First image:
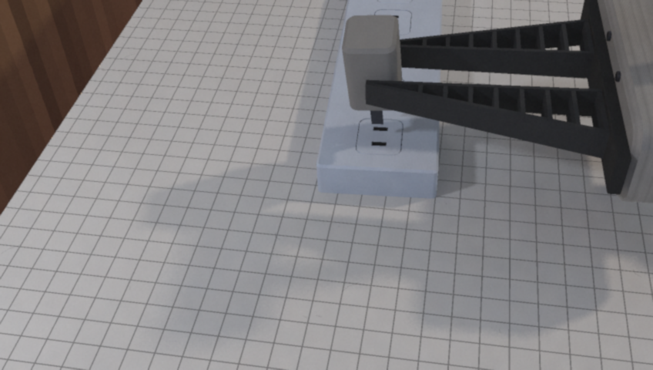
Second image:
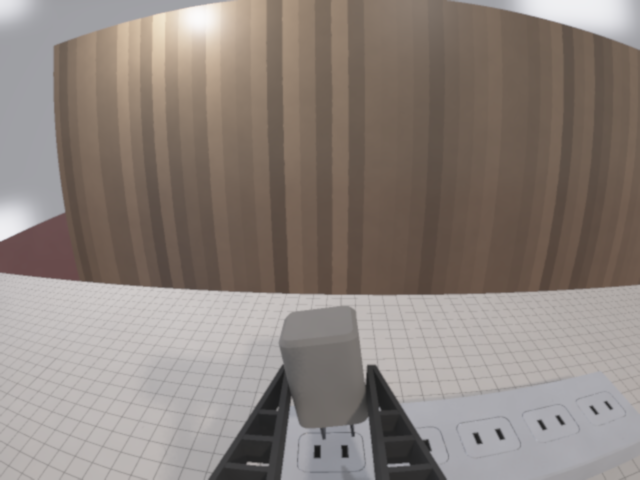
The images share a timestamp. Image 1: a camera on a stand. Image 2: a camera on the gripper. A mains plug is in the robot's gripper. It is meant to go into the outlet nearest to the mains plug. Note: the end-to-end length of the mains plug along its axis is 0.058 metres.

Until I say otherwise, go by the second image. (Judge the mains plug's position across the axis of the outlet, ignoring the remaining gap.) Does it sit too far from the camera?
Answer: Yes.
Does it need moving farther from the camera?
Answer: No.
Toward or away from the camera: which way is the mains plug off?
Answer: Away from the camera
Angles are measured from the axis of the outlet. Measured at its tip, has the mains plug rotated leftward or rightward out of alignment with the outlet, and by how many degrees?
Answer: Rightward, 8°
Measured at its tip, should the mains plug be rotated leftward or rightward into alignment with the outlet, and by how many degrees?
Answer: Leftward, 8°
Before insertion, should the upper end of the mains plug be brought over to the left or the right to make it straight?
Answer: right
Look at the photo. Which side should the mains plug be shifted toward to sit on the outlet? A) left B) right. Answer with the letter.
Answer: A
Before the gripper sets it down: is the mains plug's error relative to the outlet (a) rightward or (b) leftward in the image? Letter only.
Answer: a
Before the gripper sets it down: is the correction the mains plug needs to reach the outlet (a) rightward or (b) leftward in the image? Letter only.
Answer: b
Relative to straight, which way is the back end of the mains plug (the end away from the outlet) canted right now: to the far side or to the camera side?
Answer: Far side
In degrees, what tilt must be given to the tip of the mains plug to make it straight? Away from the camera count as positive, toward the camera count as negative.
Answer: +3°
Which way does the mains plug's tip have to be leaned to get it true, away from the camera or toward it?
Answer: Away
